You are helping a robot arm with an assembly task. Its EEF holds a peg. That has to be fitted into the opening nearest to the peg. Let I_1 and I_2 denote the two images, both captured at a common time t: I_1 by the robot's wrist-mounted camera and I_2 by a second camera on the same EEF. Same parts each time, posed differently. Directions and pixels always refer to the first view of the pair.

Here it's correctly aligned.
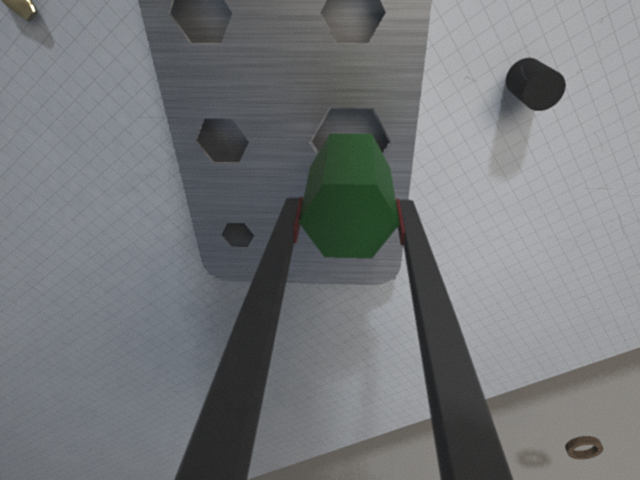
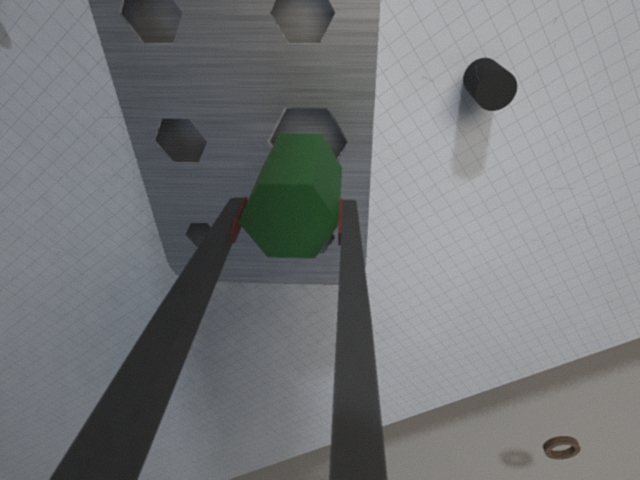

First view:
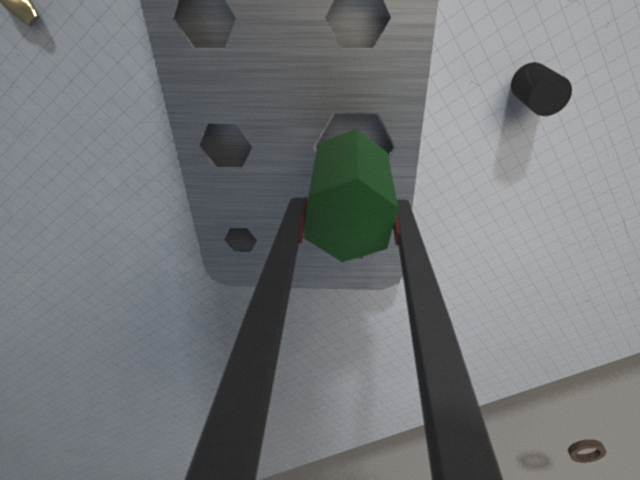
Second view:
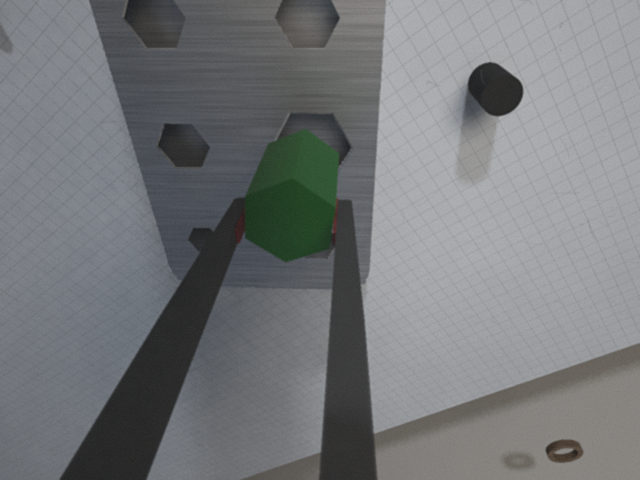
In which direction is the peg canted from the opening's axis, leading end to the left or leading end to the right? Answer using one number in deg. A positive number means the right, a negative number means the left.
0

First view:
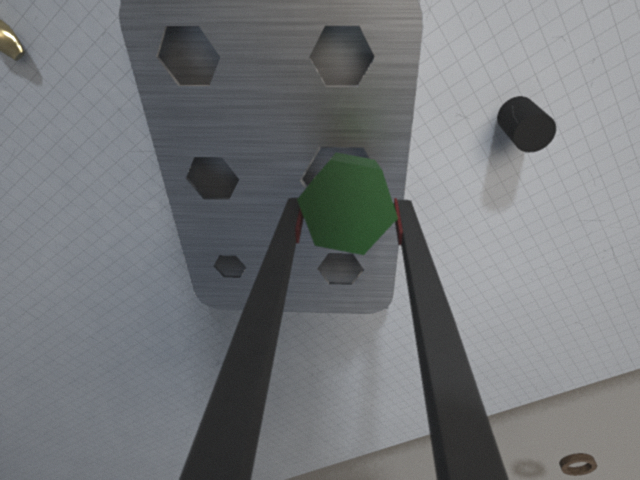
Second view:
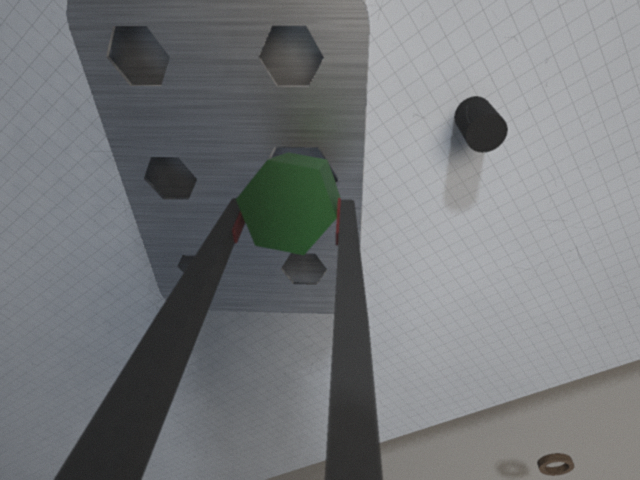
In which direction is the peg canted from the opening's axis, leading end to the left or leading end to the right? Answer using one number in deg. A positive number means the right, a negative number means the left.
1

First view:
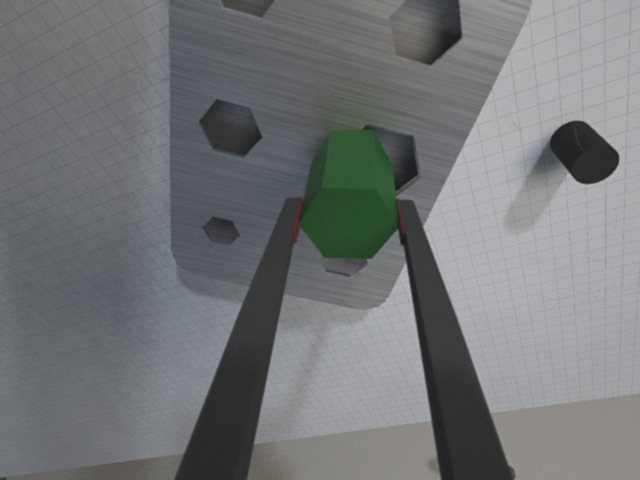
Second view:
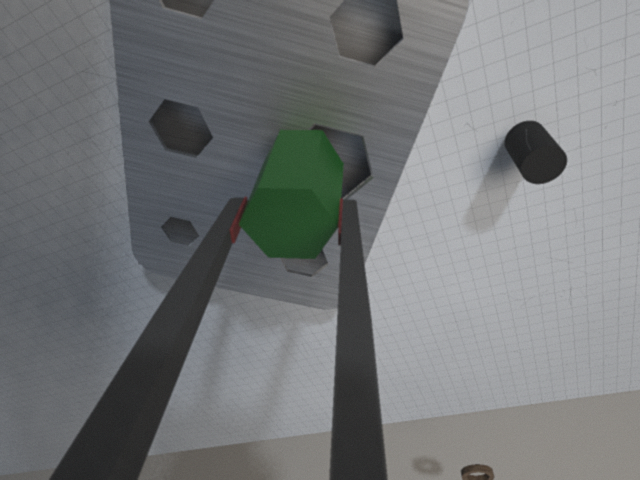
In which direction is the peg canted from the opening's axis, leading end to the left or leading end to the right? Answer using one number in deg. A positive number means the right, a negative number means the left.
0
